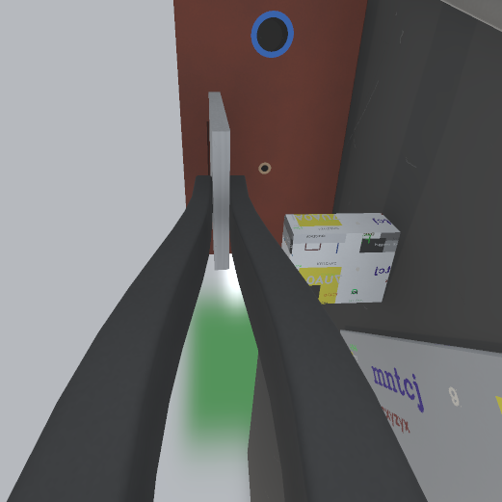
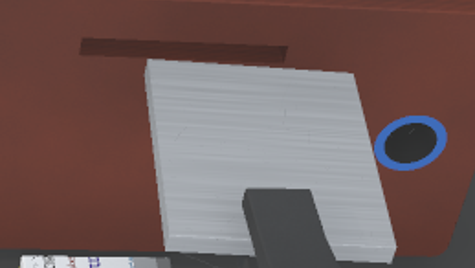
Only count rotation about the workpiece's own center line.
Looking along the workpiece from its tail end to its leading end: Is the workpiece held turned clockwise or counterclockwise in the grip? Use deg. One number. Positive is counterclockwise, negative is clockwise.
-0.1
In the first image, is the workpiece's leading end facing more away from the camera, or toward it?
away
